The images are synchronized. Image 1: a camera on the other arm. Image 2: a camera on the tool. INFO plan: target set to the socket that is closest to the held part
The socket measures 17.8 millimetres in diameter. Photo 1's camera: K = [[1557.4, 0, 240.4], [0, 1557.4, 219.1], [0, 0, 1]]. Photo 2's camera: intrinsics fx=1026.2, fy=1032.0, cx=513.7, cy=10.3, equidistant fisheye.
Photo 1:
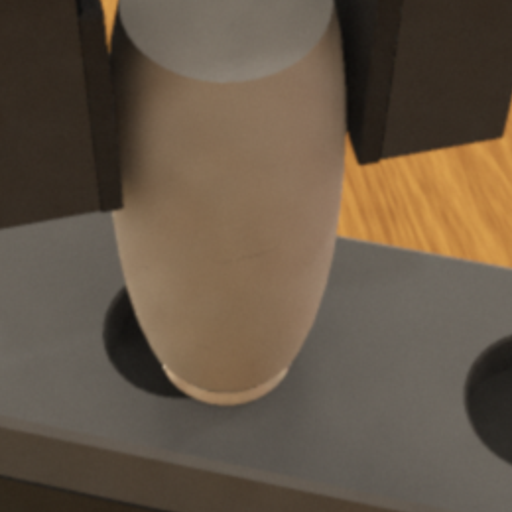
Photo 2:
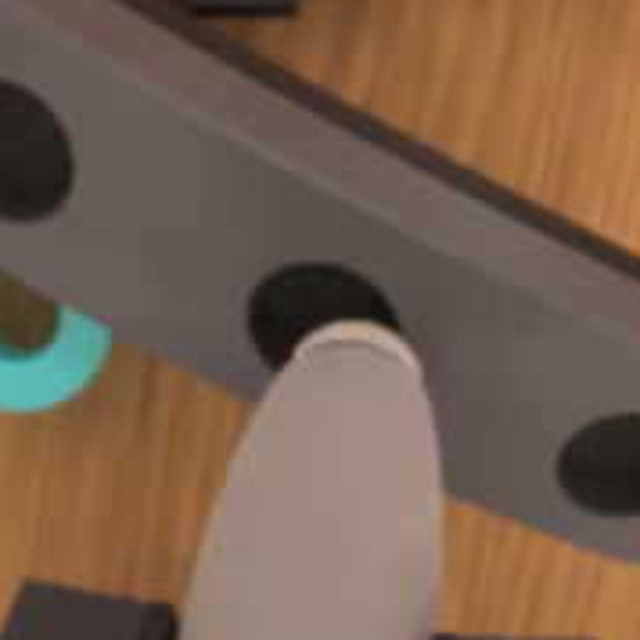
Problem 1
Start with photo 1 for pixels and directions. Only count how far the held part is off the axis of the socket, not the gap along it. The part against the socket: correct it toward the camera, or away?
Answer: away

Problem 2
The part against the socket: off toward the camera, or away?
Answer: toward the camera

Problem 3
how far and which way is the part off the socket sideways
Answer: 5.0 mm right

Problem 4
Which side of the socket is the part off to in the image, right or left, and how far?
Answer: Right, 5.0 mm

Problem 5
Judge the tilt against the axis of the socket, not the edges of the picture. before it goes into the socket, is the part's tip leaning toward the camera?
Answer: no

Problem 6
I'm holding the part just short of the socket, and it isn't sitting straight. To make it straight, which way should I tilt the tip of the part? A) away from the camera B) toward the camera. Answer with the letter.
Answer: B

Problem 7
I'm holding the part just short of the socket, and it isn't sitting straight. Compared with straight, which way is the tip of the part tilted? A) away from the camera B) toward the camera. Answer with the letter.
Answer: A
